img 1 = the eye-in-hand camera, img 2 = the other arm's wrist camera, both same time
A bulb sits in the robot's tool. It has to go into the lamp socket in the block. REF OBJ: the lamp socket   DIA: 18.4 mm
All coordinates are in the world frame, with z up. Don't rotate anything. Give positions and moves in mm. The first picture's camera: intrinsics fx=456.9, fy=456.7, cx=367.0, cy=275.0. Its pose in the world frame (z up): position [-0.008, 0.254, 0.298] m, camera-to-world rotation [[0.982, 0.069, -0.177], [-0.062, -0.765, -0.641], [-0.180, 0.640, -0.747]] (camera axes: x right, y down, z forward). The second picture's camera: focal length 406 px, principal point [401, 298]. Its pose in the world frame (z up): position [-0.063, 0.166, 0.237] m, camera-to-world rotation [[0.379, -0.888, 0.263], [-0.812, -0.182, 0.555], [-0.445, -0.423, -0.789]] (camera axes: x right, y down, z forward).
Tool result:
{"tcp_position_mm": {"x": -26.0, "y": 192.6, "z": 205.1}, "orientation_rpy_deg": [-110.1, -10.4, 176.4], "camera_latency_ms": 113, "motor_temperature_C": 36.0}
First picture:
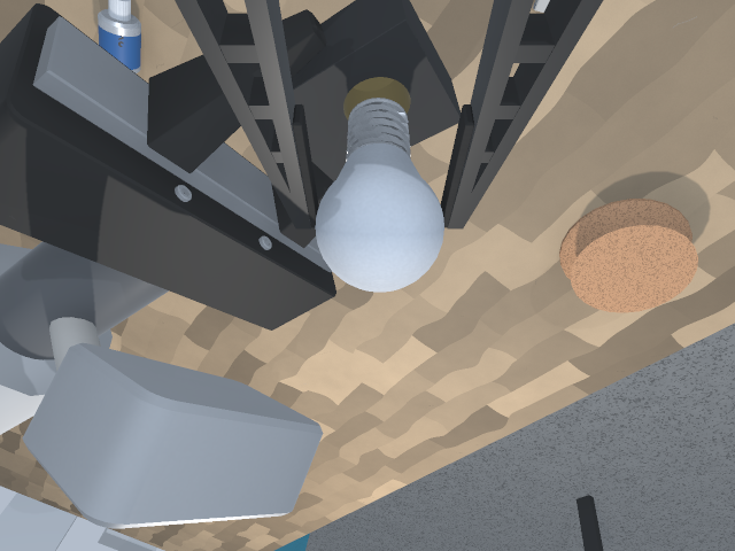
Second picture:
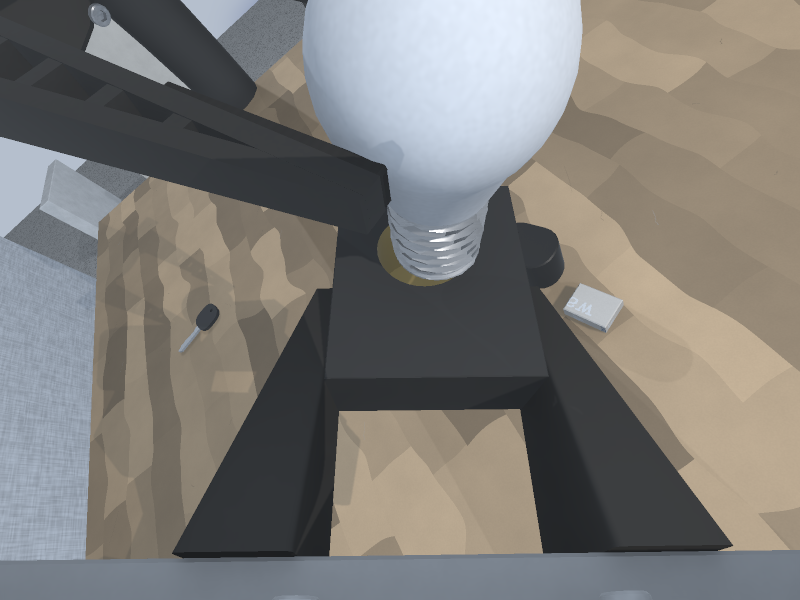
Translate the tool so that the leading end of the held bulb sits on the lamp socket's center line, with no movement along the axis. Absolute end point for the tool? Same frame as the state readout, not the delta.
{"x": -25.6, "y": 195.2, "z": 206.1}
